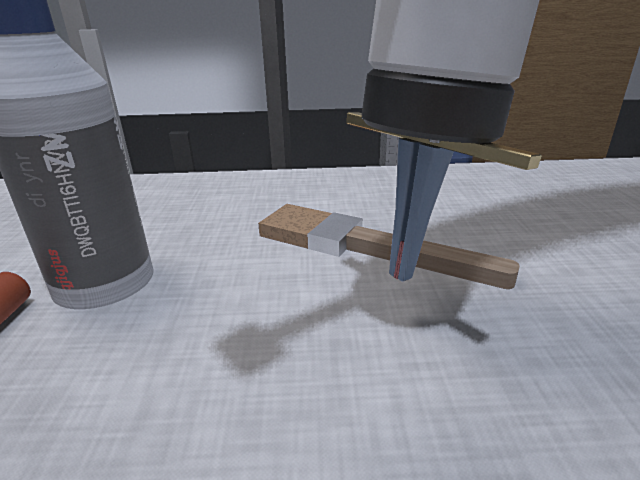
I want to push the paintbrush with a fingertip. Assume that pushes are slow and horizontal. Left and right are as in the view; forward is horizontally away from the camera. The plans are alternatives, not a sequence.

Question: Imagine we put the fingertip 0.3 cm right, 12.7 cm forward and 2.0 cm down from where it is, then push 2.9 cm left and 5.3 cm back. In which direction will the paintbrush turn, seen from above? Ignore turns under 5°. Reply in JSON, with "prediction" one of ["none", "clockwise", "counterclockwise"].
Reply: {"prediction": "counterclockwise"}

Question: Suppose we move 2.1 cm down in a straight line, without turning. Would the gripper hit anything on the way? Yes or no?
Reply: No

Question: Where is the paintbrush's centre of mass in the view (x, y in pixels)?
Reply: (357, 238)
